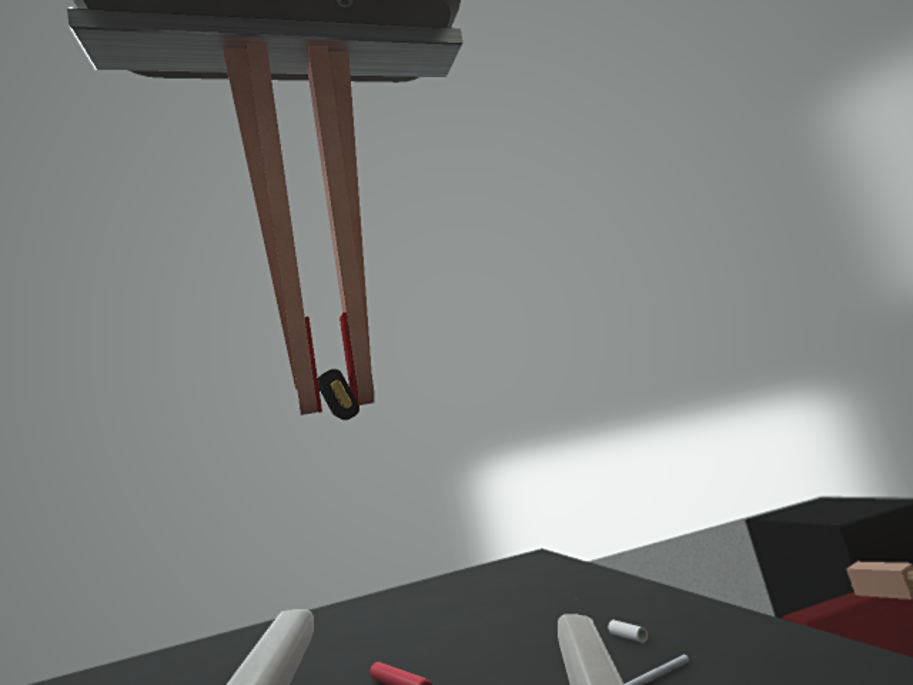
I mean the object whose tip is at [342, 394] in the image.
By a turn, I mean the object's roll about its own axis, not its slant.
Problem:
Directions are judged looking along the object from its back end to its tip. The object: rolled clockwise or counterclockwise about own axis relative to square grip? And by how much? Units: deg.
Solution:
Clockwise, 19.8 degrees
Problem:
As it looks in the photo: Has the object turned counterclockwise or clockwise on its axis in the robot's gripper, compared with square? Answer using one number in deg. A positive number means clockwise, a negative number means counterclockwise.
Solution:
-19.8
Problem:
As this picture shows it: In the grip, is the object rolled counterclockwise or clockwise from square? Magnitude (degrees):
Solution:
Counterclockwise, 19.8 degrees
